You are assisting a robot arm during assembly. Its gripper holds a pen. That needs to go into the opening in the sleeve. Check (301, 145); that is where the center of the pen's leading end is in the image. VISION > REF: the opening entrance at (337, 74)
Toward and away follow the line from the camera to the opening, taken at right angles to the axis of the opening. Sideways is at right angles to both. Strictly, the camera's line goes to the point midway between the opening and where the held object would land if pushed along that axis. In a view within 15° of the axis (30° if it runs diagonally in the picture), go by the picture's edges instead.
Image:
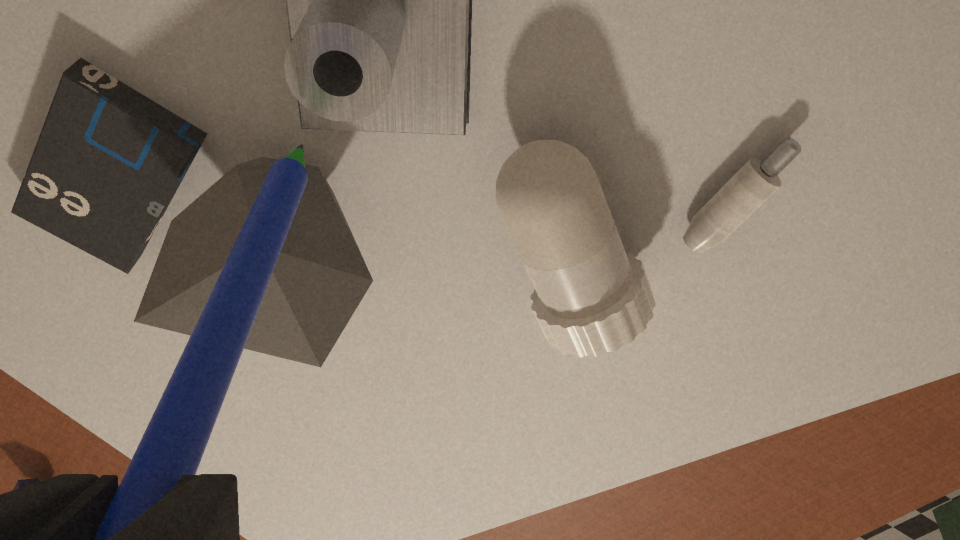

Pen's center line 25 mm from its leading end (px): (277, 201)
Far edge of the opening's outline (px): (330, 94)
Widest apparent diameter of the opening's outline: 51 px
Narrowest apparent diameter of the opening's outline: 44 px
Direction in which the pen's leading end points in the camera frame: [0.00, -0.56, 0.83]
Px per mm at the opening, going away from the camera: 4.1
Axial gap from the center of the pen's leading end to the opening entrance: 6.4 mm
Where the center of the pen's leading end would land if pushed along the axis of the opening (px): (307, 131)
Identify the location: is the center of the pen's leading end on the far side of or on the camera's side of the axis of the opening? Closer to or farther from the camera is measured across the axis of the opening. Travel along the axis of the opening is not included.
Far side
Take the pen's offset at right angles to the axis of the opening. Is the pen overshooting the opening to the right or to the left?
left
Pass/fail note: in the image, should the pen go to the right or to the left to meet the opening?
To the right
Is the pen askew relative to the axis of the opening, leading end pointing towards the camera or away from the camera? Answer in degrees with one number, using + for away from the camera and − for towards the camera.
5
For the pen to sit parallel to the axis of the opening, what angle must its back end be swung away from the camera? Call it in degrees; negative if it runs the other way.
5
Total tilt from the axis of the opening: 5°
